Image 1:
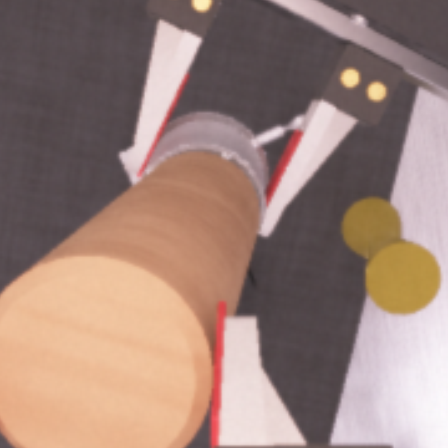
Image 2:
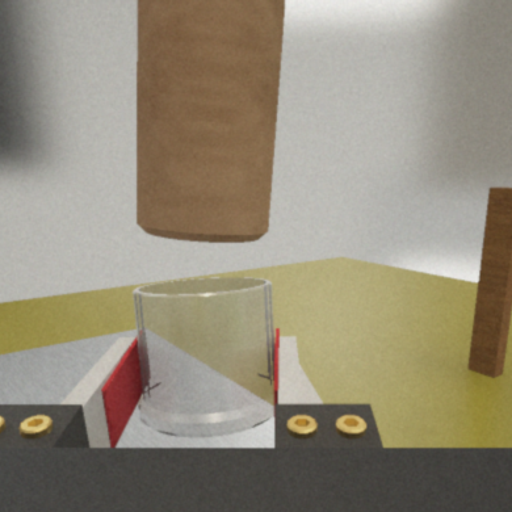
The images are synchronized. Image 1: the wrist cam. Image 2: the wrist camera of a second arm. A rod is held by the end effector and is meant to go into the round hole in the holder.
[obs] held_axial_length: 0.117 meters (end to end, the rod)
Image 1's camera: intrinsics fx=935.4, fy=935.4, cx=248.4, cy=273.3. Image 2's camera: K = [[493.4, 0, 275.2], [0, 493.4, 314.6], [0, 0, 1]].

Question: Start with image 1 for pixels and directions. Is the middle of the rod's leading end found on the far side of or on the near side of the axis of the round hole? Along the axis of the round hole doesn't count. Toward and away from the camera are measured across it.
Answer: near side

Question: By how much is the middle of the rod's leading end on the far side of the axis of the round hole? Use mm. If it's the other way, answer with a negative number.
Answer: -2.4

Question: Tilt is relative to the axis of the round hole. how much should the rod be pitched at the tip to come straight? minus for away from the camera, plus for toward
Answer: +7.1°

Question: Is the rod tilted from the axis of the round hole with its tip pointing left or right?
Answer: right

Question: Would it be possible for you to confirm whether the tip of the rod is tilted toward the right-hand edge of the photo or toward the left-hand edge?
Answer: It is tilted toward the right-hand edge.
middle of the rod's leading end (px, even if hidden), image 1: [198, 213]
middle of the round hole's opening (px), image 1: [201, 206]
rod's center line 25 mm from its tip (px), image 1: [185, 233]
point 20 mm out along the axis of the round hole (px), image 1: [198, 232]
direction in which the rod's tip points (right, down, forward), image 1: [0.07, -0.24, 0.97]
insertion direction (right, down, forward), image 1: [-0.01, -0.37, 0.93]
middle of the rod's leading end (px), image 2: [203, 234]
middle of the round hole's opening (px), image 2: [203, 285]
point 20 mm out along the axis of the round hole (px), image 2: [197, 202]
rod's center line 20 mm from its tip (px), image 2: [206, 146]
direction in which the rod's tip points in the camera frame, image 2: [-0.08, 0.96, 0.27]
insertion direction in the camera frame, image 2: [0.04, 0.98, 0.18]
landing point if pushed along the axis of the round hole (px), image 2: [206, 285]
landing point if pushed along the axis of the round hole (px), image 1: [200, 198]
